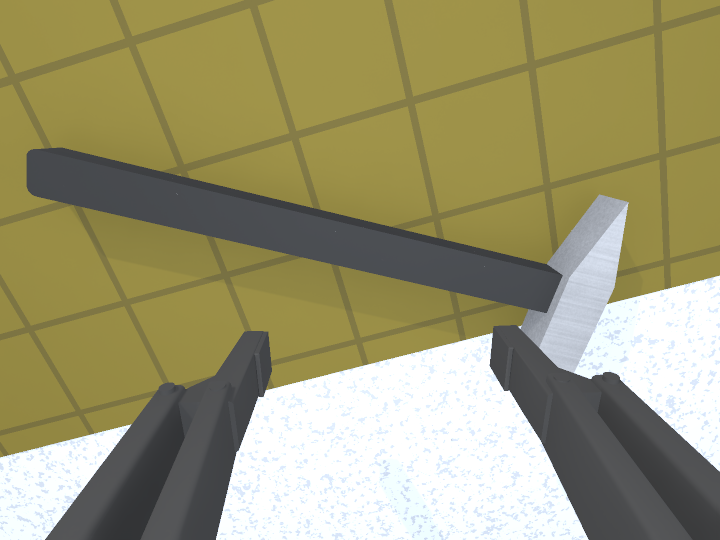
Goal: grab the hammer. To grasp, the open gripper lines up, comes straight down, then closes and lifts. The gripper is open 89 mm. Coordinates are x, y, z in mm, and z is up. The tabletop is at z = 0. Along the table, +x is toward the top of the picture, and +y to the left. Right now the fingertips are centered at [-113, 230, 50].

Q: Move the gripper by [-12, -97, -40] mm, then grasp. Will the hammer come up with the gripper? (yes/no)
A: yes

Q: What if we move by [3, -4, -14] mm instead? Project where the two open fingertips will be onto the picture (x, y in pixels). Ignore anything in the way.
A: [284, 328] and [490, 323]

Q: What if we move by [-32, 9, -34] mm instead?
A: [268, 373] and [445, 368]

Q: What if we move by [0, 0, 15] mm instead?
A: [263, 371] and [504, 365]

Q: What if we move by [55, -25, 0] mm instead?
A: [329, 216] and [575, 211]

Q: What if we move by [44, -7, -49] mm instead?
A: [297, 217] and [482, 213]

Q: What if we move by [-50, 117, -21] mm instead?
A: [41, 423] and [226, 418]
